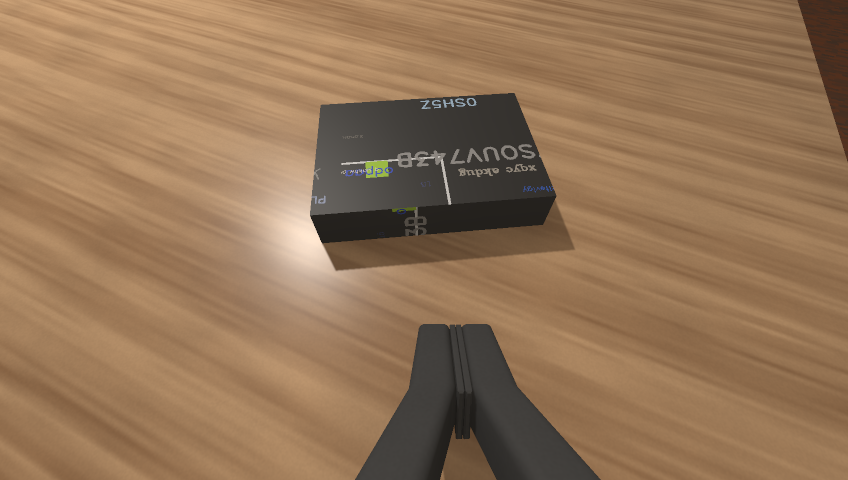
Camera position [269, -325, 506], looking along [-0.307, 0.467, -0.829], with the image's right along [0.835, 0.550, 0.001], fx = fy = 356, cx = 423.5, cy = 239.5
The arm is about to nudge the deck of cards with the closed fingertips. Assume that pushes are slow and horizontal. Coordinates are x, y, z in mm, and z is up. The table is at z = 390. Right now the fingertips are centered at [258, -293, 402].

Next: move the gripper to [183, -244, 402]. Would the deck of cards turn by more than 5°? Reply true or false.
true
